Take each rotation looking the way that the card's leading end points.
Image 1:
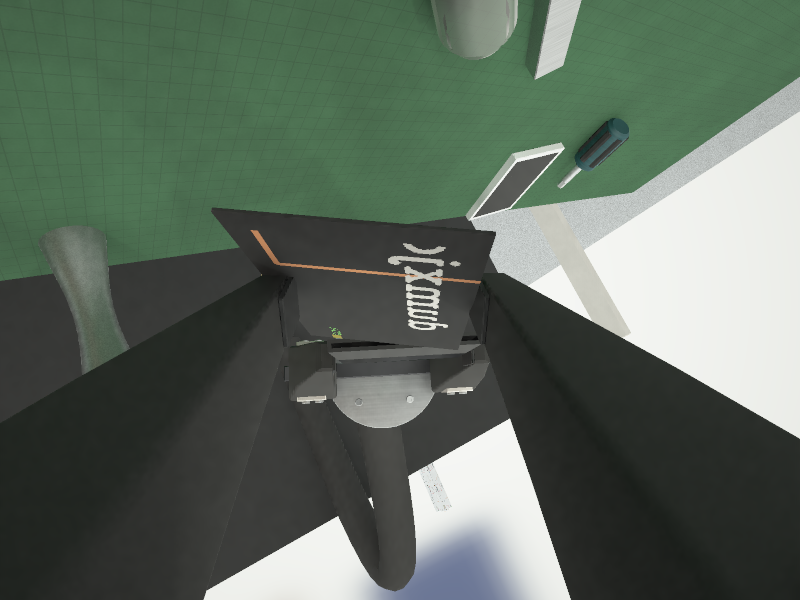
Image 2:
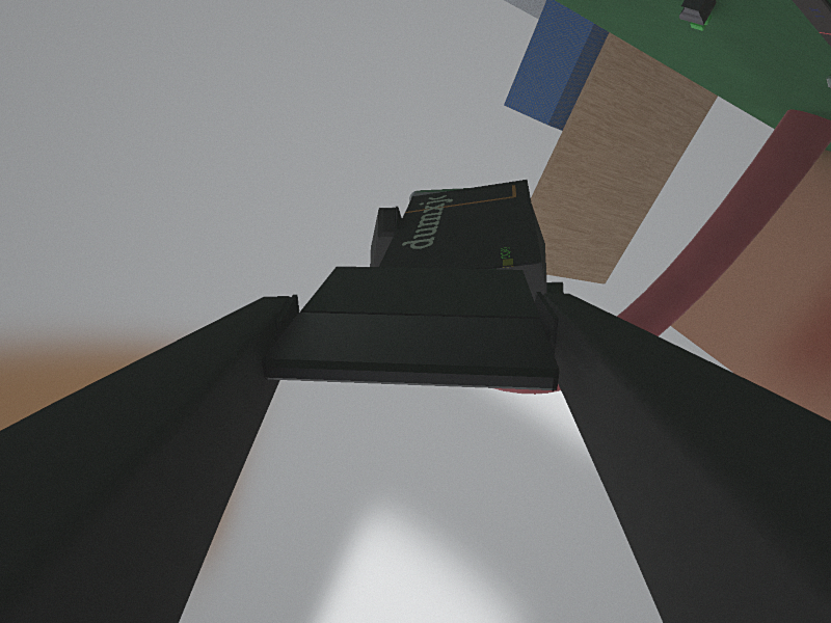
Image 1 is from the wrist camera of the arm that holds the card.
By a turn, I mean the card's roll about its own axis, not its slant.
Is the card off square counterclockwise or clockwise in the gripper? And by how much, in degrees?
Clockwise, 7.9°
